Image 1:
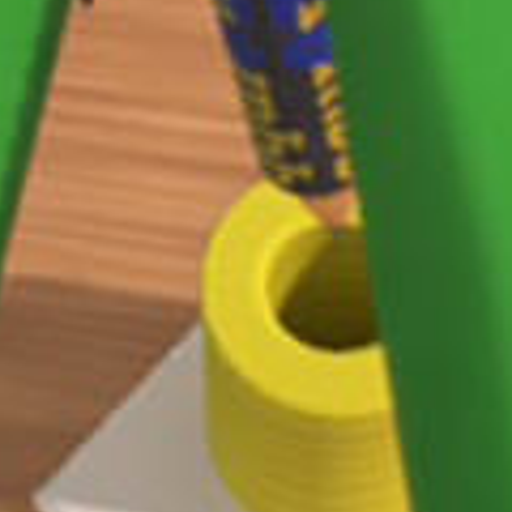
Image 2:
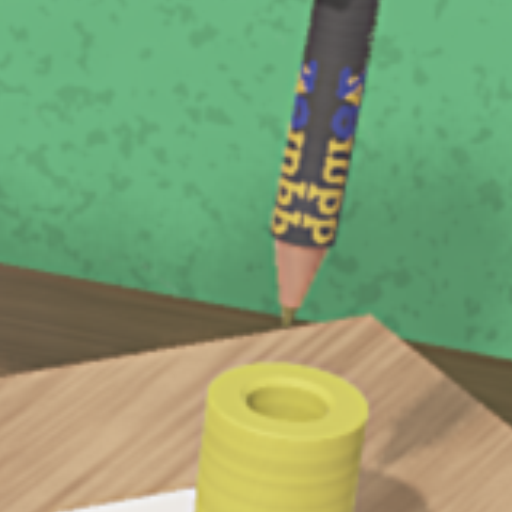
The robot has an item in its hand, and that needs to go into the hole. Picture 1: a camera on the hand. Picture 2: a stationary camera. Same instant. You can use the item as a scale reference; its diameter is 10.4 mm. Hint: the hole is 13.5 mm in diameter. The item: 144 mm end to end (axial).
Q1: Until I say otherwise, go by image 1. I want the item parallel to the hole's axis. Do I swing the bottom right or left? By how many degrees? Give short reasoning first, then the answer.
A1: Bottom at (337, 232)
20 mm back along its center line: (308, 111)
If it were straight, that would be at (344, 111)
The difference has a component of 35.7 px left
At about 12.11 px/mm, that's 35.7 / 12.11 = 2.9 mm
Its rear end leans asin(2.9 / 20) = 8° that way, so its bottom points right
=> 8 degrees left
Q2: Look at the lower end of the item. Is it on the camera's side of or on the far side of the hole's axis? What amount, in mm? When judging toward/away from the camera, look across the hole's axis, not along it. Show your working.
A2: Image 1: bottom at (337, 232), hole at (336, 281)
Image 2: bottom at (286, 325), hole at (288, 399)
Let g be the gap along the axis, d the offset away from image 1's camera, and s the offset to the right in image 1
s ≈ -0.1 mm
In image 1 it looks 4.2 mm out along the axis: 0.46 g + 0.89 d = 4.2
In image 2 it looks 11.7 mm out along the axis: 0.89 g - 0.14 d - 0.44 s = 11.7
Solving: g = 12.8 mm, d = -1.9 mm
=> 1.9 mm to the camera's side
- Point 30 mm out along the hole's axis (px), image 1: (345, 109)
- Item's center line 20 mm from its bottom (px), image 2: (308, 207)
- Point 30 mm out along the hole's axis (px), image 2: (311, 231)
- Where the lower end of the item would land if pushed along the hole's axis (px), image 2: (277, 395)
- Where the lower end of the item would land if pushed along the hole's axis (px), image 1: (334, 300)
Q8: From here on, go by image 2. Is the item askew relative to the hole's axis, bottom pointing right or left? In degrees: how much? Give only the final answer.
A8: 3 degrees left
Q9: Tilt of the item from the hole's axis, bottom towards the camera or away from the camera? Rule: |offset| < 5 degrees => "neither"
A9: Towards
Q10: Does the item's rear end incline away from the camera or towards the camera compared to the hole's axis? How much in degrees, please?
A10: 8 degrees away
